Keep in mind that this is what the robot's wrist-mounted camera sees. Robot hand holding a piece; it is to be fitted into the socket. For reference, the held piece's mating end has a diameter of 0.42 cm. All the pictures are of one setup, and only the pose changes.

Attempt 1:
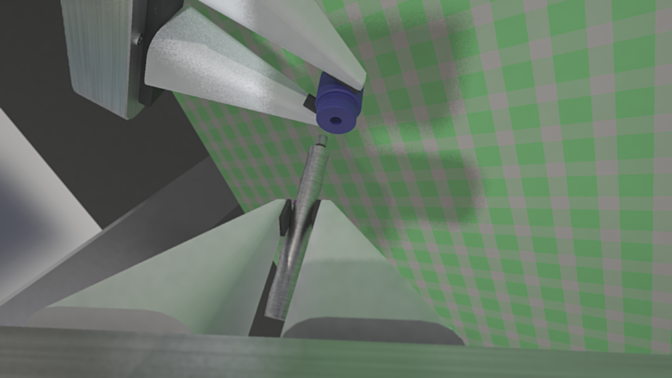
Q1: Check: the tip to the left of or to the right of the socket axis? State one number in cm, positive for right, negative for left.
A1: -0.41
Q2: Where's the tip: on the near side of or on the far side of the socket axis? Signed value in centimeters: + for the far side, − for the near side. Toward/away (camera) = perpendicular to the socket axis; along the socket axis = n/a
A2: 0.07
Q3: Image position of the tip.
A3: [322, 137]
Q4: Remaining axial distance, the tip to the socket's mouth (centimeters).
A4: 0.87 cm

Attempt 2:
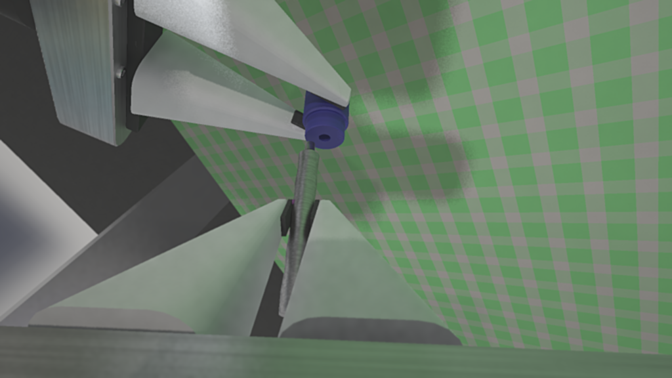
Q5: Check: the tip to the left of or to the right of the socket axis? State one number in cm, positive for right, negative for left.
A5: -0.56
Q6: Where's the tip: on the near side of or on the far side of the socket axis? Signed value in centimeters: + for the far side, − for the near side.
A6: 0.09
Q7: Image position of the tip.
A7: [310, 144]
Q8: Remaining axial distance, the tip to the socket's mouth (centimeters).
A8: 0.31 cm

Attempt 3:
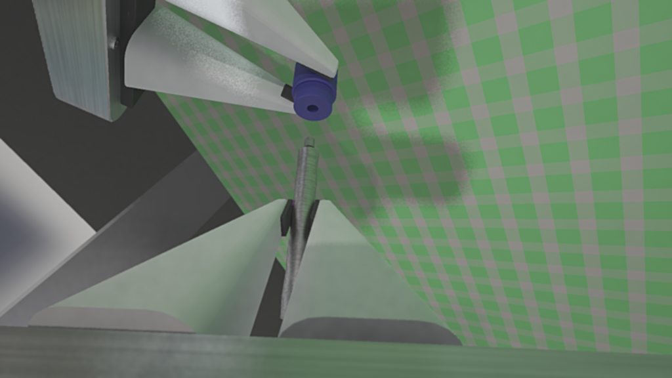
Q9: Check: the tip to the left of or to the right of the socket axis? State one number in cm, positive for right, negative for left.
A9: 0.00
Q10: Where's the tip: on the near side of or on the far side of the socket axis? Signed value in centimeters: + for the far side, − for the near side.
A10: 0.00
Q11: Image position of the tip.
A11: [309, 139]
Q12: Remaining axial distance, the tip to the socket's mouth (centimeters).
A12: 1.63 cm

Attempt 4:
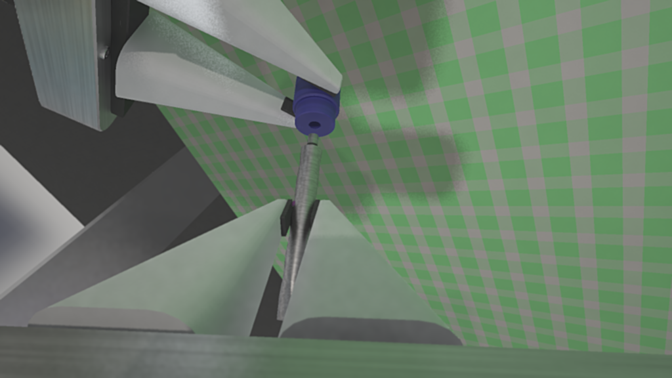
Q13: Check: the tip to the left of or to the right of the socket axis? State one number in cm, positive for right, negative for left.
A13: -0.02
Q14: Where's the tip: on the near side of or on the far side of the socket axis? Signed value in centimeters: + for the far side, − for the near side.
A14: -0.14
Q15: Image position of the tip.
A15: [313, 135]
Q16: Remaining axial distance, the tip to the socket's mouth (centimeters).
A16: 0.63 cm

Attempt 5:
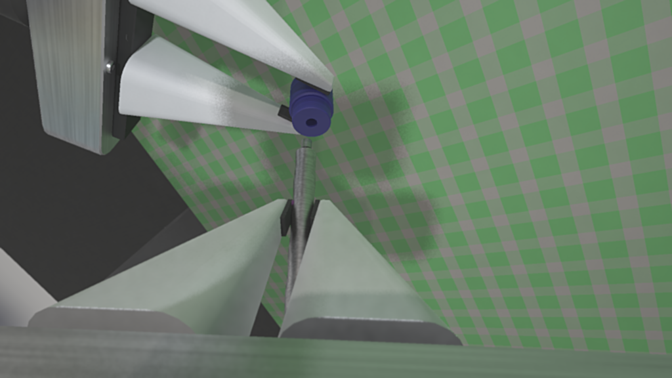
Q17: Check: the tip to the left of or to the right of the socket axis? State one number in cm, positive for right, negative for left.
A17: -0.19
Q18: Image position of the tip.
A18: [306, 141]
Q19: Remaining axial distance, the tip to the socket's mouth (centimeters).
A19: 1.10 cm

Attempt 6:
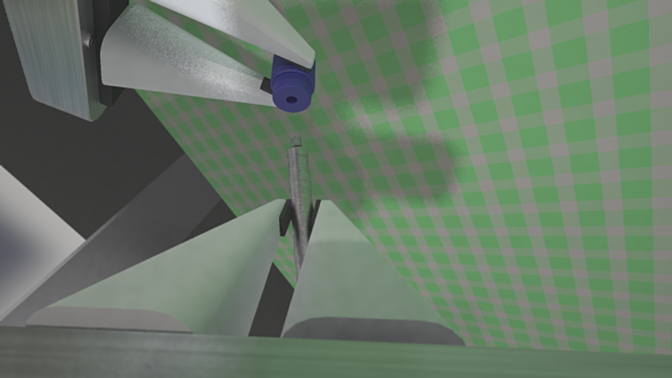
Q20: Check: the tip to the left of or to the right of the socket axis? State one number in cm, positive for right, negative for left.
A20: 0.29
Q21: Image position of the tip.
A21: [296, 139]
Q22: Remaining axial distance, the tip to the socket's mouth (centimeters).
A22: 2.06 cm

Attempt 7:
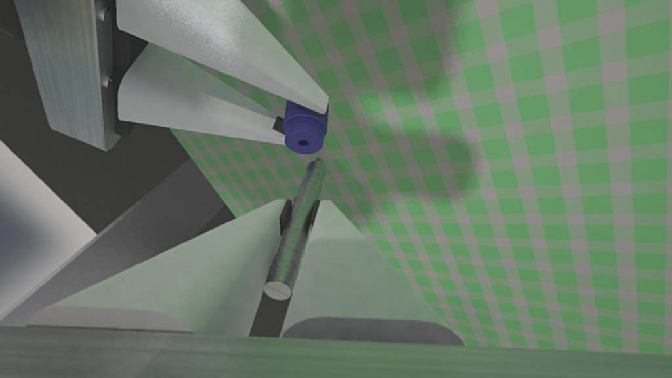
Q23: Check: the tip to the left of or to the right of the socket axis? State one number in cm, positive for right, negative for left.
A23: 0.72
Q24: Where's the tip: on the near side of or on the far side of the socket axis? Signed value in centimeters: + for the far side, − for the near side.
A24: 0.27
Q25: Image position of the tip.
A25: [319, 161]
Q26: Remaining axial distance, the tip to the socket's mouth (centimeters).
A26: 0.65 cm

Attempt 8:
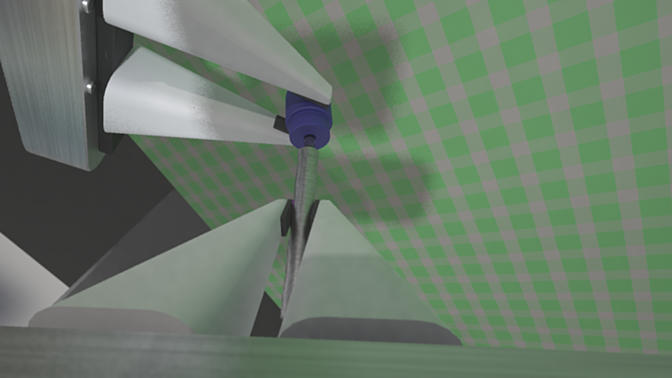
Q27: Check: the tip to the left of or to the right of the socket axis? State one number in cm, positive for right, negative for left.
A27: 0.00
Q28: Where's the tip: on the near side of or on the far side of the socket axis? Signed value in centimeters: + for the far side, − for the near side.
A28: 0.00
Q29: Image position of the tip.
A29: [309, 139]
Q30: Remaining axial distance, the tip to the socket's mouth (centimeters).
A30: 0.07 cm
